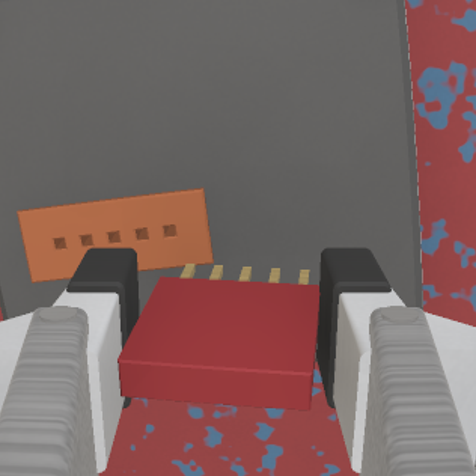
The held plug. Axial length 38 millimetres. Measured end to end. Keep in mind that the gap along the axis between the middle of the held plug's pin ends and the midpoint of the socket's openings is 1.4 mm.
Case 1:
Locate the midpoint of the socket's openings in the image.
(113, 238)
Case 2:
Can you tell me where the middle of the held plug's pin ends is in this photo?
(247, 270)
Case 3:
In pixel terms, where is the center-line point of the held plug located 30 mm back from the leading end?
(222, 356)
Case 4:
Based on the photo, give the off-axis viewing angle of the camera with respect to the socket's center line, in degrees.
20°
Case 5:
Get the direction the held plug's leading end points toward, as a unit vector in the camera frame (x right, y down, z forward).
[0.14, -0.43, 0.89]
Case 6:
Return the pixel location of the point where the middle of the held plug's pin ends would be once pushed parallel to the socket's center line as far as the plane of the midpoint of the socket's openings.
(247, 267)
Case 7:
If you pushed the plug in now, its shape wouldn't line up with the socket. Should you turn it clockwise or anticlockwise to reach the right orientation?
Turn it anticlockwise.
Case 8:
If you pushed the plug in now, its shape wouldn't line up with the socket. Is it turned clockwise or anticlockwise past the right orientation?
It's turned clockwise past it.
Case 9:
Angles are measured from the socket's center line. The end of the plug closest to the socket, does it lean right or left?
It leans right.
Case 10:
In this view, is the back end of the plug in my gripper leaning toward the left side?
Yes
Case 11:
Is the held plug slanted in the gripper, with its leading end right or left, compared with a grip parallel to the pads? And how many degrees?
Right, 8°
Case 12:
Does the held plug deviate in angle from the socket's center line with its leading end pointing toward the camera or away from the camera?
Toward
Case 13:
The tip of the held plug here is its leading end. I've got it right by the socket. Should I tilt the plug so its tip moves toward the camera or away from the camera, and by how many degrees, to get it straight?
Tip away from the camera, 6°
